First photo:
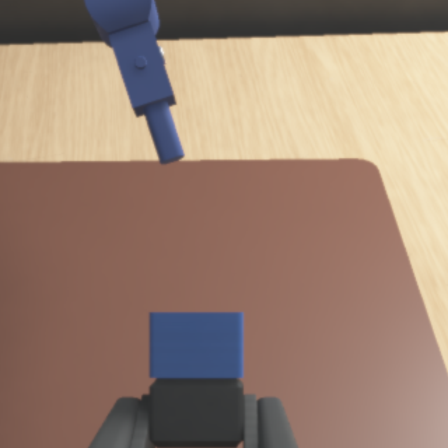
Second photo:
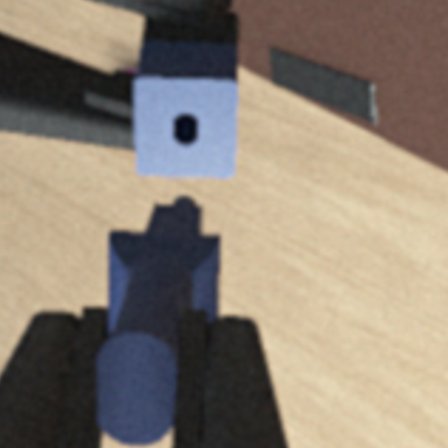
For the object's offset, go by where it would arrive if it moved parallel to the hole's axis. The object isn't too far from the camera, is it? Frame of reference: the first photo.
Yes, it is.

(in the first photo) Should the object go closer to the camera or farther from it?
Closer

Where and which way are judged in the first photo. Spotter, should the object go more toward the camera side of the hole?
Yes

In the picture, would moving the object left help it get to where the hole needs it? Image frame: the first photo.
No

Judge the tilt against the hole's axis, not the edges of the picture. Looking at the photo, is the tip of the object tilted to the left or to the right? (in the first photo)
To the right.
